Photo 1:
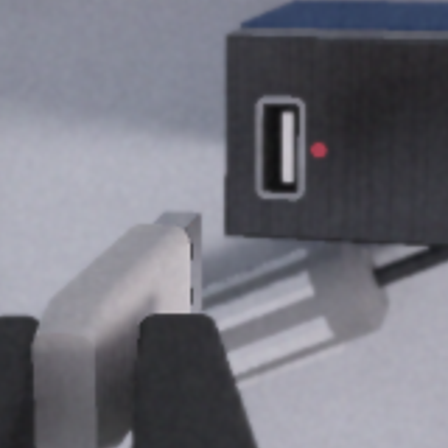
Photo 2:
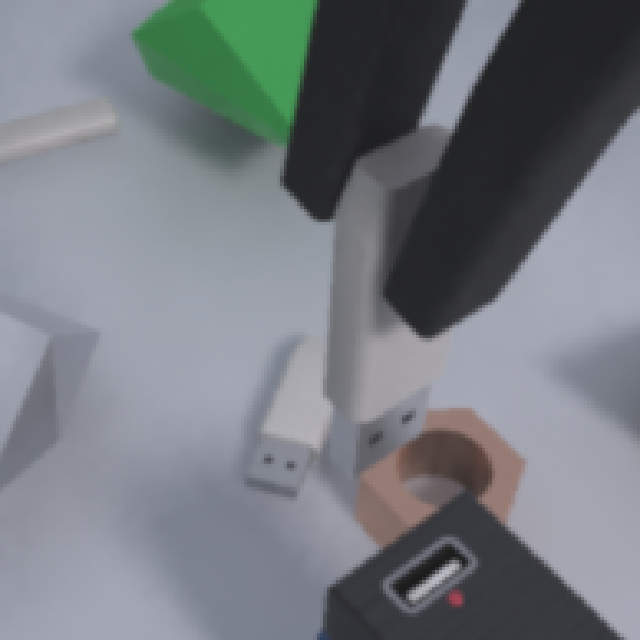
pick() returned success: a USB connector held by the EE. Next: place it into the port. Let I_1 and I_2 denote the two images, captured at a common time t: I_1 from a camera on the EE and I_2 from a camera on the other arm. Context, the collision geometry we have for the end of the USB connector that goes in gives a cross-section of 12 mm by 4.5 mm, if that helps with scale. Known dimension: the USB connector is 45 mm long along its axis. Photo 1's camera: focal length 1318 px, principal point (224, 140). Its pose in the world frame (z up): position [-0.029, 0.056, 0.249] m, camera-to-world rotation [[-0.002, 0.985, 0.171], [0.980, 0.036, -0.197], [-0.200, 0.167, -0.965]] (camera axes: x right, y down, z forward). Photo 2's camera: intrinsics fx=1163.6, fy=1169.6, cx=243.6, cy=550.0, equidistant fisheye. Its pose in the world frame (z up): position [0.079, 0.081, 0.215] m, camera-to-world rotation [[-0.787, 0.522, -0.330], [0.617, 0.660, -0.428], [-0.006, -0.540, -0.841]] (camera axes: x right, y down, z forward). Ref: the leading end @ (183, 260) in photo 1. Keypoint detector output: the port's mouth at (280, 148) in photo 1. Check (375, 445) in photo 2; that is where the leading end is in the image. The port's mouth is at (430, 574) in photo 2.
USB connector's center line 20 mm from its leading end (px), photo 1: (139, 310)
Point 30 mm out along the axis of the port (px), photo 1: (239, 192)
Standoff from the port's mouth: 30.4 mm
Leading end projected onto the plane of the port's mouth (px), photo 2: (357, 574)
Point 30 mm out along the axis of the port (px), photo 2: (460, 447)
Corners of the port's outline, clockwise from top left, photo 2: (387, 585), (449, 540), (472, 563), (410, 609)
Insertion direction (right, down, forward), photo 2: [0.01, 0.54, 0.84]
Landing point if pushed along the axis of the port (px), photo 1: (232, 205)

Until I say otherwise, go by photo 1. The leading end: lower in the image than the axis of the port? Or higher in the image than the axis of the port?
Lower
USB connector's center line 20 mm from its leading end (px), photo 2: (390, 334)

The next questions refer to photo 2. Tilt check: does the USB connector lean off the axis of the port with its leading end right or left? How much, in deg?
0°

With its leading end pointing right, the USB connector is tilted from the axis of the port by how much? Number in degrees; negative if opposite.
0
